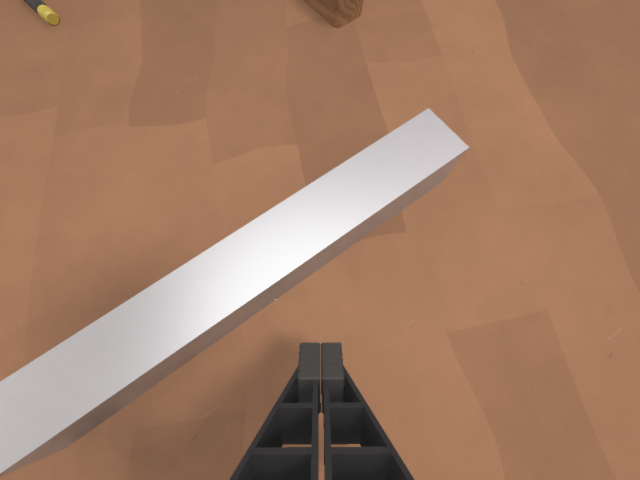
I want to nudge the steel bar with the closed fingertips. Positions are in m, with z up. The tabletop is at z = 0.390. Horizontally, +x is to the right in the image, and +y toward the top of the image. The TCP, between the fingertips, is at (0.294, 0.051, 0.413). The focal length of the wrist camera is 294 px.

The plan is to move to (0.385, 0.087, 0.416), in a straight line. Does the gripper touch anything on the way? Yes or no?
No
